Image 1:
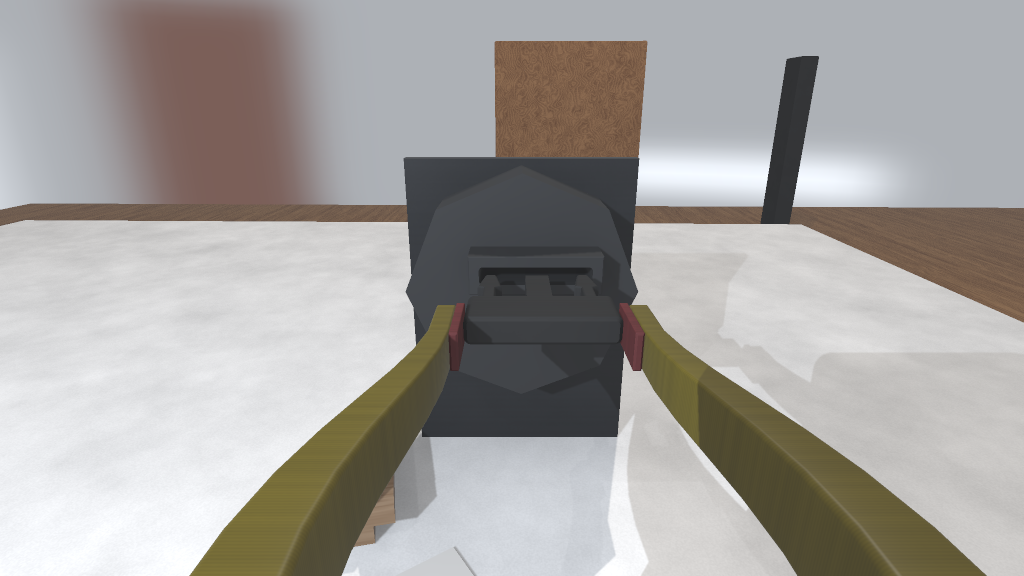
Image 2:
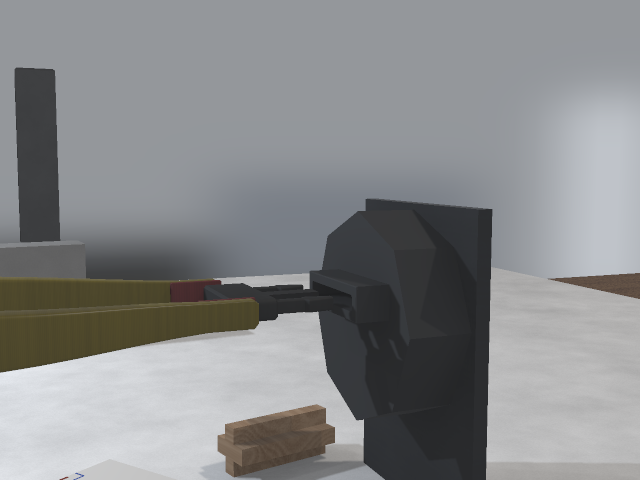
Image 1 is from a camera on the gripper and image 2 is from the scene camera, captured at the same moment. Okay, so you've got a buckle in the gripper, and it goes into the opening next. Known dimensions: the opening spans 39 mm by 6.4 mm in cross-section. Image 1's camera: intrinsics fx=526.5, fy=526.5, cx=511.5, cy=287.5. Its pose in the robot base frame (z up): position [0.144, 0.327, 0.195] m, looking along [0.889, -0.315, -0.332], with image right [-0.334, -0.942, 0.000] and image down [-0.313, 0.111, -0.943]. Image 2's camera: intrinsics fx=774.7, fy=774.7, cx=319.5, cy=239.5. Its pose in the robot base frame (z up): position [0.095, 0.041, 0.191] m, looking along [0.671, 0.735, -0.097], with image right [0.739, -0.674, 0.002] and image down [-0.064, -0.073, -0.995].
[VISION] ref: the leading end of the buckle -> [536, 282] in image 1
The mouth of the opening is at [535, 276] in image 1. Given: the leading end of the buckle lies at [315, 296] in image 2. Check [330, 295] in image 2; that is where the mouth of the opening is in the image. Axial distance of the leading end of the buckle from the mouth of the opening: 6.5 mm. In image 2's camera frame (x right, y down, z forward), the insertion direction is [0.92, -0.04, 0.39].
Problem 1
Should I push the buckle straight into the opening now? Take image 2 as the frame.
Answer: Yes. It's lined up and straight, so slide it straight in.

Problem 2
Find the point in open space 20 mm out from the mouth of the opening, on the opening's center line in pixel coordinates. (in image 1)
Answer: [538, 296]

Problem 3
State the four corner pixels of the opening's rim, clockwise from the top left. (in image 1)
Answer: [478, 267], [593, 267], [592, 285], [478, 285]

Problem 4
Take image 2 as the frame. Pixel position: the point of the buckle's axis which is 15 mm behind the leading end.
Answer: [279, 298]

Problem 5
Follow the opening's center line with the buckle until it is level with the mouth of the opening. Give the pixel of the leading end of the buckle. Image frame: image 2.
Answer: [330, 295]

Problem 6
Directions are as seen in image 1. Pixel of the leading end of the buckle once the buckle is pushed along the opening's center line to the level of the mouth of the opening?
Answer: [535, 276]
